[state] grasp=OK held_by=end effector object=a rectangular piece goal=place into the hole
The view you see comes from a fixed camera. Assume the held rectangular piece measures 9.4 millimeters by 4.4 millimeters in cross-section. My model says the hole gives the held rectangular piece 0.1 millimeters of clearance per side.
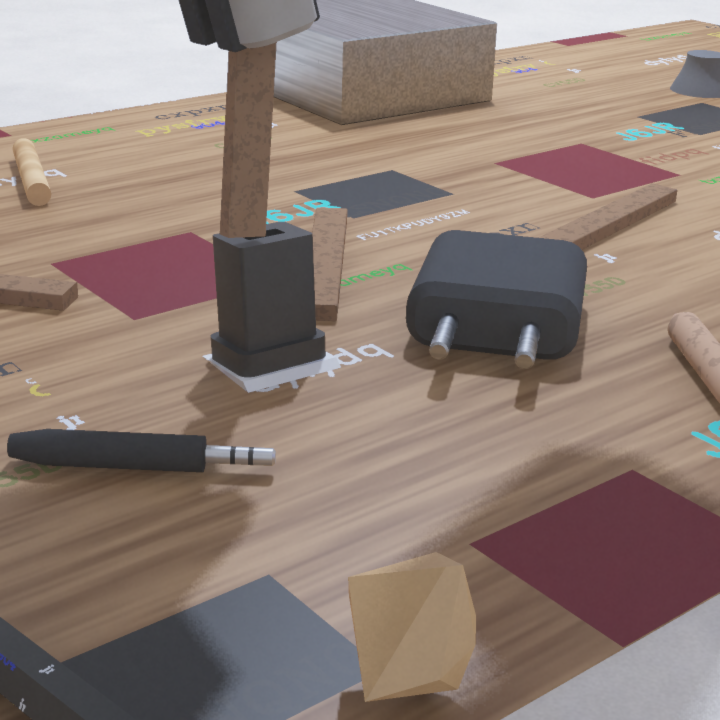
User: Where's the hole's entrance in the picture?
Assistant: (262, 234)

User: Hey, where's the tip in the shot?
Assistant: (242, 235)

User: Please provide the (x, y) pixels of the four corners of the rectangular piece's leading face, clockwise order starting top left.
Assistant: (218, 234), (256, 232), (266, 236), (228, 238)

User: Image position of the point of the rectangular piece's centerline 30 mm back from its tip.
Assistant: (250, 94)

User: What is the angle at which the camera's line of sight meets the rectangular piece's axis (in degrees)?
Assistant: 79 degrees

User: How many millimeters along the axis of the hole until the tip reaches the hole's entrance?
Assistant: 2.1 mm

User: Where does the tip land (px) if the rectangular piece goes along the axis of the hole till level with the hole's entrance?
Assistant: (243, 244)

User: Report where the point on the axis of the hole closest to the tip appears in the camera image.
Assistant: (262, 224)

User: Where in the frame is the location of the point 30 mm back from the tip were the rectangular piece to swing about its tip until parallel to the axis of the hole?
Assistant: (234, 95)

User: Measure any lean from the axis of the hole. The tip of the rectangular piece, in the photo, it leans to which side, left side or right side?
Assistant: left

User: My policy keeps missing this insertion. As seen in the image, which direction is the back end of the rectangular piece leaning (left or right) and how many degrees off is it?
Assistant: Right, 6 degrees

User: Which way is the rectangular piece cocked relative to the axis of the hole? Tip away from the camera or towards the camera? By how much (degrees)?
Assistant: towards, 5 degrees

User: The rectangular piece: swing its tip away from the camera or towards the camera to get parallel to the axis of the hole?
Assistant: away

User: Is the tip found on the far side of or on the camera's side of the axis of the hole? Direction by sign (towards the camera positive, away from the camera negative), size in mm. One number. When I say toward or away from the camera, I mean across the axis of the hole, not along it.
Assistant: 7.5

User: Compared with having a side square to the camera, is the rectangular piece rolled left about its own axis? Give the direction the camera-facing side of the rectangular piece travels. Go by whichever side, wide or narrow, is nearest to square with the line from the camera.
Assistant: no

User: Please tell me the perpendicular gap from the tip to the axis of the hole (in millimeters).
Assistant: 8.7 mm
